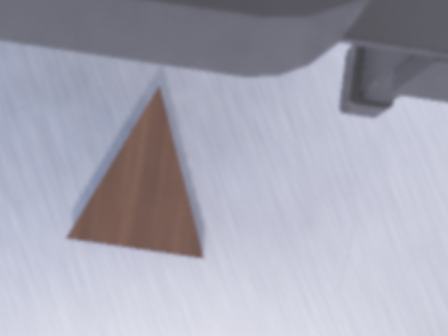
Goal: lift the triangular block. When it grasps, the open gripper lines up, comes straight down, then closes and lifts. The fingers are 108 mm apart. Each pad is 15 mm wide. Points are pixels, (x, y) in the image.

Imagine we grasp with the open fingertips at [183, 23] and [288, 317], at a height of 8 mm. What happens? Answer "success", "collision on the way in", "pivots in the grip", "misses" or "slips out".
misses
